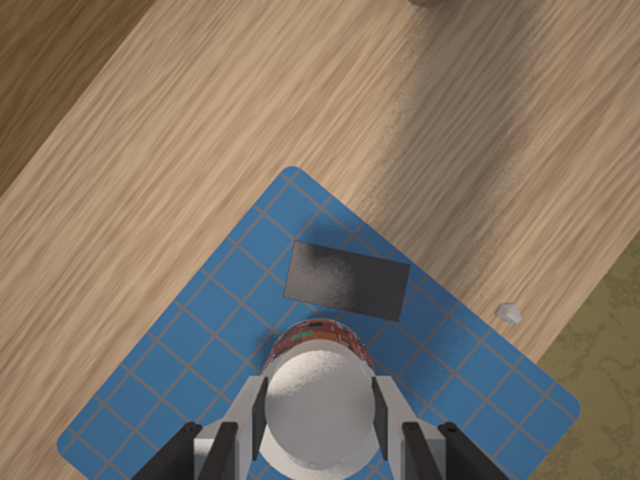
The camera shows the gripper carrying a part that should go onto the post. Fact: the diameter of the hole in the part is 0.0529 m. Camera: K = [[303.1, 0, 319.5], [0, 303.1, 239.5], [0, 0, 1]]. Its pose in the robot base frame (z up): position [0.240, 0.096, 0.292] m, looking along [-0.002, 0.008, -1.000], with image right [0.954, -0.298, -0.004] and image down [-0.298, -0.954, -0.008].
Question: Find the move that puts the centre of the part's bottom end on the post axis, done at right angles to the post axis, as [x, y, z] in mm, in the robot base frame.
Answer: [-12.5, -35.0, 0.0]

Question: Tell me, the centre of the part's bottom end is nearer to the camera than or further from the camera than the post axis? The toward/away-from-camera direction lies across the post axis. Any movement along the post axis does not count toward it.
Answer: Nearer

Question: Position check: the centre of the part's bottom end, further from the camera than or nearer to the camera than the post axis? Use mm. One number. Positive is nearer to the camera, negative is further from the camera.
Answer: +37.2

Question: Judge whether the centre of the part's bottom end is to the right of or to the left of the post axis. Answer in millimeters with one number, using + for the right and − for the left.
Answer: +0.9

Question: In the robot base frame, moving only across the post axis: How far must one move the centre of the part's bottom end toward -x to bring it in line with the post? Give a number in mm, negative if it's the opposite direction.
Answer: +12.5

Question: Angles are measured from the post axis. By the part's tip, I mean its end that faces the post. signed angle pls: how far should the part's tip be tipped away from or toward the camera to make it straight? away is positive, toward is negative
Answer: -2.5°

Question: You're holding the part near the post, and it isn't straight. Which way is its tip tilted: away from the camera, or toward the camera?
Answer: away
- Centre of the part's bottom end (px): (319, 388)
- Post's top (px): (317, 431)
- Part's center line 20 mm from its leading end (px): (320, 405)
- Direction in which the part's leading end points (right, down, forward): [0.00, 0.05, 1.00]
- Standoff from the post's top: 20.0 mm
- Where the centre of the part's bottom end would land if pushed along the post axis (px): (320, 373)
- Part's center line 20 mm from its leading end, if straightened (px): (319, 407)
